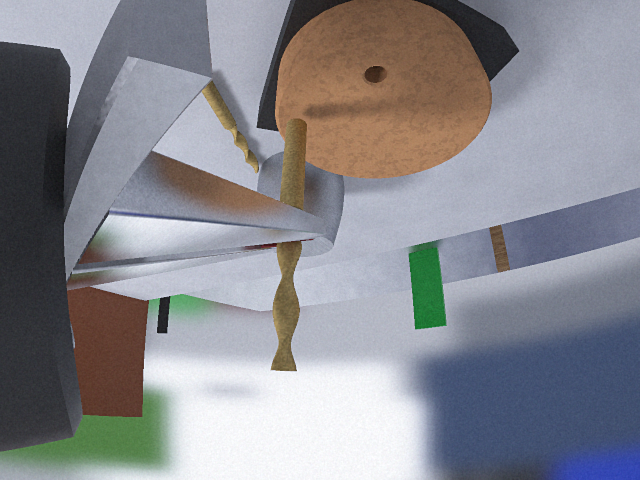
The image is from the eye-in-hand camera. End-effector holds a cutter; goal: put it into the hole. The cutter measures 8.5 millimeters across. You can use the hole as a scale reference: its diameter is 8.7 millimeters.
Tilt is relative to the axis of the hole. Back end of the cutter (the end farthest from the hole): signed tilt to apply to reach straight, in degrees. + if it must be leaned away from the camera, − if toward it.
3°
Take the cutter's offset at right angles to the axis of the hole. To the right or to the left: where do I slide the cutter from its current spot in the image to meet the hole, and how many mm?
To the right, 32 mm
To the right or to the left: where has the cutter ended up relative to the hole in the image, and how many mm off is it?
To the left, 32 mm
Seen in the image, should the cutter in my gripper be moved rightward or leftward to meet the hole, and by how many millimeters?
Rightward, 32 mm
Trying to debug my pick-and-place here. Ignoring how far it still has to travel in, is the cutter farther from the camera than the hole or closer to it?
Farther
